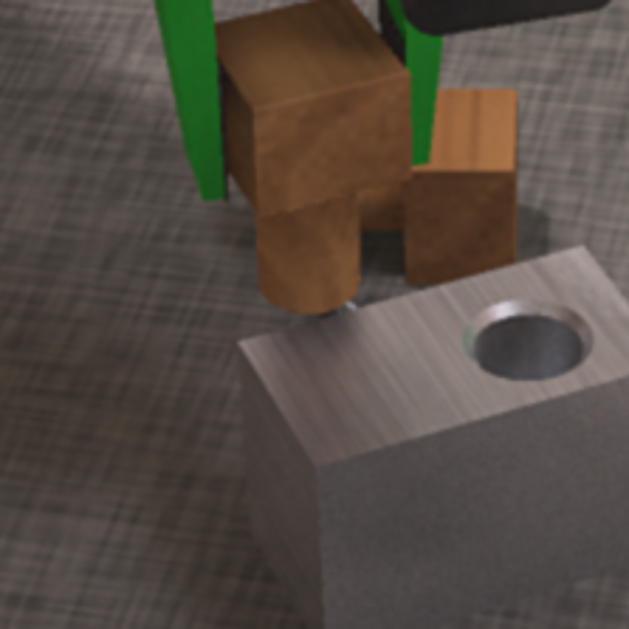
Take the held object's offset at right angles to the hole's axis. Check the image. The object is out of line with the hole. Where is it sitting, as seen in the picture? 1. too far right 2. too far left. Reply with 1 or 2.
2
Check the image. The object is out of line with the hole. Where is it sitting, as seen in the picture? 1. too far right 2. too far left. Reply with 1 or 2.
2
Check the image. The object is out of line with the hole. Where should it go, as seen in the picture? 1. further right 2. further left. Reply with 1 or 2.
1
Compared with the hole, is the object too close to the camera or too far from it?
Too far
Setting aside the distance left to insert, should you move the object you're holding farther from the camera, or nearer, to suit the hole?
Nearer
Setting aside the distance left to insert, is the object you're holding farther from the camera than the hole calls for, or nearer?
Farther
